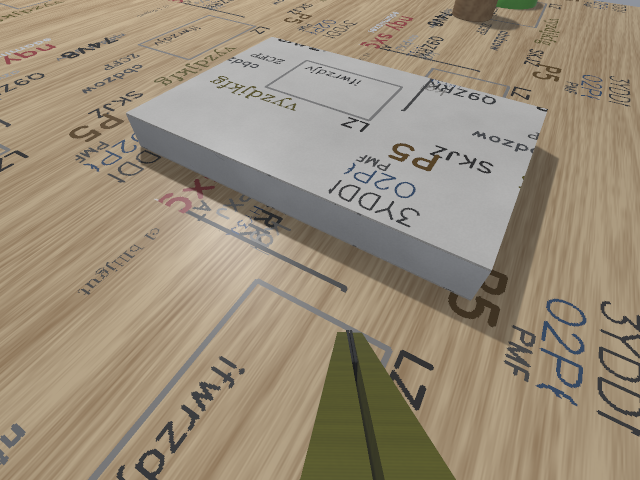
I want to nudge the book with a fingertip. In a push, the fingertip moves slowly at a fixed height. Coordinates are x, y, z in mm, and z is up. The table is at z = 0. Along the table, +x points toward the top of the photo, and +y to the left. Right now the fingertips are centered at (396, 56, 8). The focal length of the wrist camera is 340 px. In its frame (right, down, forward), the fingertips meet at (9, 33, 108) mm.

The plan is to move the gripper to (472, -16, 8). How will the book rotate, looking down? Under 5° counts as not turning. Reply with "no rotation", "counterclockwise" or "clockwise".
counterclockwise

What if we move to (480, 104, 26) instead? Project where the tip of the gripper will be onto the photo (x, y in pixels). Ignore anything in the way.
(231, 140)

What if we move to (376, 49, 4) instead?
(372, 413)

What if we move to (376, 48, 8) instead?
(378, 411)

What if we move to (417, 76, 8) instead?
(288, 285)
